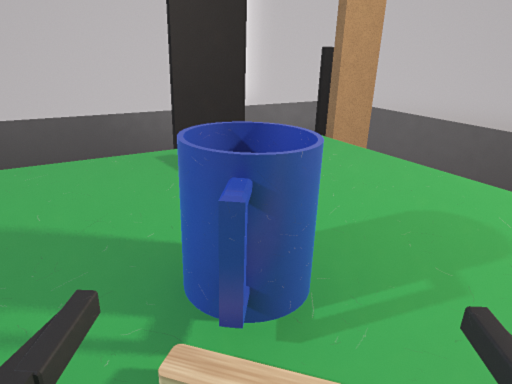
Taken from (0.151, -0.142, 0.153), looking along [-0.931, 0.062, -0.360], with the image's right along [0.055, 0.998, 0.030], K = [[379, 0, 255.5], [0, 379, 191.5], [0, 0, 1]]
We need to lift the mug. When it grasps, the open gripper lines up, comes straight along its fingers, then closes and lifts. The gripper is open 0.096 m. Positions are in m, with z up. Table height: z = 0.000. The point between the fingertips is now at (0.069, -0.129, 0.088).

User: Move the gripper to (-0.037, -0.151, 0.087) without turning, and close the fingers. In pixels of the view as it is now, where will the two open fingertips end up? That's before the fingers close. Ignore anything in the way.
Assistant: (123, 175) and (306, 182)

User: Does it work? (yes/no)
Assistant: yes
